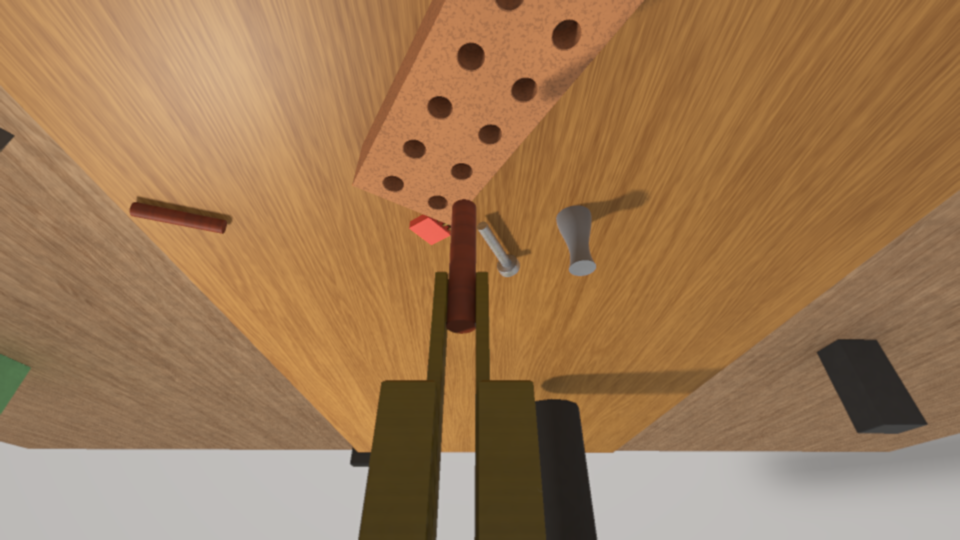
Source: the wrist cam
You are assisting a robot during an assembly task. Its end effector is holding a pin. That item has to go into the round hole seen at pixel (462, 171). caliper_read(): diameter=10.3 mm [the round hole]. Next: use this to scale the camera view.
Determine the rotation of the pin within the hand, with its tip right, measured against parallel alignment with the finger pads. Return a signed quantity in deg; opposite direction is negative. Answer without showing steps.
-0.1

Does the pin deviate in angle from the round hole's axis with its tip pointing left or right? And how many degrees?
0.0°
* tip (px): x=464, y=207

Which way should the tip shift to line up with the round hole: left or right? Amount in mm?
left, 1.4 mm

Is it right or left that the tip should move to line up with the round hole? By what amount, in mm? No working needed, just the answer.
left, 1.4 mm
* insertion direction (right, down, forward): [0.00, -0.82, 0.58]
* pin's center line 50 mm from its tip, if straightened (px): x=461, y=326
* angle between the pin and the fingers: 1.6°

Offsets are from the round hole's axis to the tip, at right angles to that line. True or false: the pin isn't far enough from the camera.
True

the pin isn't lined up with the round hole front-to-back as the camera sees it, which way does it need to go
back, away from the camera
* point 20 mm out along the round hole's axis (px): x=460, y=202
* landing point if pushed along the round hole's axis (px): x=466, y=136
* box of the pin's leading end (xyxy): [452, 199, 476, 216]
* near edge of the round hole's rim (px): x=462, y=163
